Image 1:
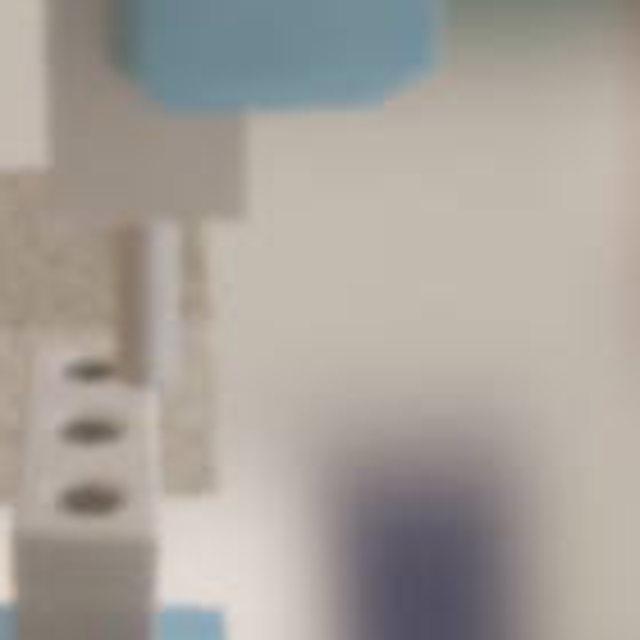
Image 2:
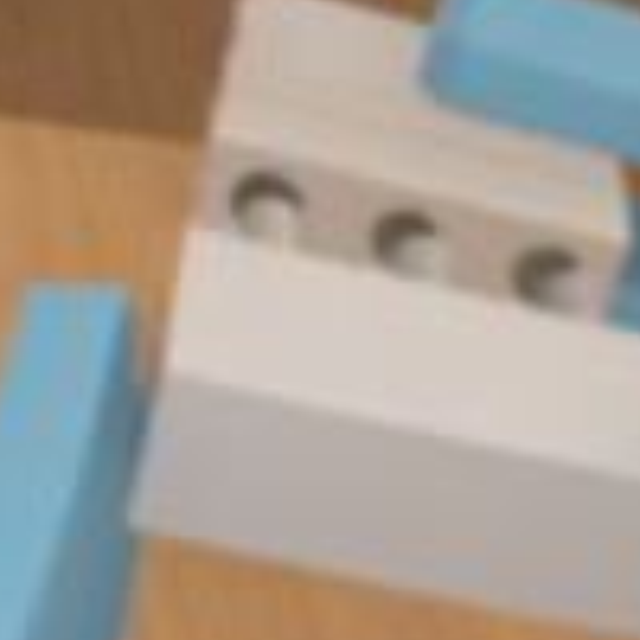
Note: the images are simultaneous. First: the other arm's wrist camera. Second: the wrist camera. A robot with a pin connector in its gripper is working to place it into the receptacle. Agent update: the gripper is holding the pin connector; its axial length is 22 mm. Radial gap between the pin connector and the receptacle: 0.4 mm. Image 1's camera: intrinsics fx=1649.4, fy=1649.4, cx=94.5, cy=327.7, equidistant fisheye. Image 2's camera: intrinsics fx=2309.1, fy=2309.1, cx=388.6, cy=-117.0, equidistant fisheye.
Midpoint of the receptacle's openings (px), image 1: (88,425)
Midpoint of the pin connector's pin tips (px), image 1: (143,310)
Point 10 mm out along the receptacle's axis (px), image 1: (92,262)
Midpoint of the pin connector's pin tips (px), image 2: (421,262)
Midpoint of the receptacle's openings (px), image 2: (405,246)
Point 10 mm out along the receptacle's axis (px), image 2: (402,333)
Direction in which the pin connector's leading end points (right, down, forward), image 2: [0.01, -0.34, 0.94]
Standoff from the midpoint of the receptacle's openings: 7 mm
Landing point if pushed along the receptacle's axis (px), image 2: (423,202)
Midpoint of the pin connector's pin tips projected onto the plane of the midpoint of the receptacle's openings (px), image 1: (138,427)
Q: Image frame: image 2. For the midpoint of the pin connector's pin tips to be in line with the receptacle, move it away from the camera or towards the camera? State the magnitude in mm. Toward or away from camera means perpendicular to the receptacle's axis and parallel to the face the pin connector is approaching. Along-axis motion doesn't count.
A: Away, 3 mm
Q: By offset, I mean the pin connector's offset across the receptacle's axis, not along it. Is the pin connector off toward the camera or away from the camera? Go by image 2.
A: toward the camera
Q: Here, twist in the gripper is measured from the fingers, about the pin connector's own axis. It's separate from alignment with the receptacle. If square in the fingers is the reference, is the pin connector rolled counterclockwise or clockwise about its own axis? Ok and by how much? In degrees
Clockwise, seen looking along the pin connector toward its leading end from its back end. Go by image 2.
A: Clockwise, 15°
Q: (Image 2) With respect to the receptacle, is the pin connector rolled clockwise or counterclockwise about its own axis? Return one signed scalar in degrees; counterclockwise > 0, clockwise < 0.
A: 0
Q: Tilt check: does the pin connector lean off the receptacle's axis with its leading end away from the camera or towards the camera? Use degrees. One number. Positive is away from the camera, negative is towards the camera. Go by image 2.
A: -3
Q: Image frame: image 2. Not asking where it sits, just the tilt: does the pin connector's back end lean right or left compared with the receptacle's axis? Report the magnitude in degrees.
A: Right, 1°
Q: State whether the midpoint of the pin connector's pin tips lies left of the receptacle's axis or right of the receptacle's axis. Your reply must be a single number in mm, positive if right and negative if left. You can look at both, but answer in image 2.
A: 1
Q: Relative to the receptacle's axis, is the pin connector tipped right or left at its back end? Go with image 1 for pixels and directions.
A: Left
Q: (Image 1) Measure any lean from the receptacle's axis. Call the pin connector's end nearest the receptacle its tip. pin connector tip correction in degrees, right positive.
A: -2
